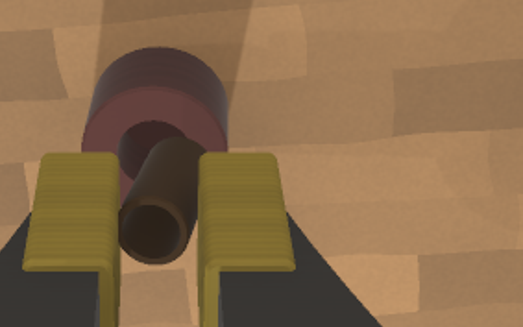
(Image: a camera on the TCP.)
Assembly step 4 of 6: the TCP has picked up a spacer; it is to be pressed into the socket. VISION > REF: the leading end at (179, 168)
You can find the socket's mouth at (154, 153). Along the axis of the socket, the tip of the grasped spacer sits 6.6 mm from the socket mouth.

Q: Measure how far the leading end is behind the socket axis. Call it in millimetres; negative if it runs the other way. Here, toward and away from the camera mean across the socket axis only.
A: -1.9
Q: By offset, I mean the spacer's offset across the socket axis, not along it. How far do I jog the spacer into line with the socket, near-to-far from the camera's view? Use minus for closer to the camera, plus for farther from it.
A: +1.9 mm
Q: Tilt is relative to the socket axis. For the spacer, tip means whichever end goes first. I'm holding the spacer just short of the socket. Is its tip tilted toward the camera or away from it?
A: Away from the camera.
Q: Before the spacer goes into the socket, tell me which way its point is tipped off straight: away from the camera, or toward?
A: Away
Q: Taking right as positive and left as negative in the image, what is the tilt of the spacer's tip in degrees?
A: 9°
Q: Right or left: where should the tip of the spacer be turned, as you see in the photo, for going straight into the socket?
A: left
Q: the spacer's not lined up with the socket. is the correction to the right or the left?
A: to the left
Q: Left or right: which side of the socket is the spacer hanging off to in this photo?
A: right
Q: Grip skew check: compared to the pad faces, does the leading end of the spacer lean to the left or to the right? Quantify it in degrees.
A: 11° right
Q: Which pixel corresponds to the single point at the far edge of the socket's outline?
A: (151, 186)
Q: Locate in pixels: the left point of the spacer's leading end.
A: (146, 163)
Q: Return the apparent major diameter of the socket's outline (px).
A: 75
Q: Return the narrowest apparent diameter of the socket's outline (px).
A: 66
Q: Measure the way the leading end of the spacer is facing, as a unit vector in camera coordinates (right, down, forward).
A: [0.20, -0.31, 0.93]
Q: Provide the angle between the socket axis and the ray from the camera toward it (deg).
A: 29
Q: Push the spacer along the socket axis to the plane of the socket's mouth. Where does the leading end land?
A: (181, 144)
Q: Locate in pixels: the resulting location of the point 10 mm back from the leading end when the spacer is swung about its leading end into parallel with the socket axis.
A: (176, 209)
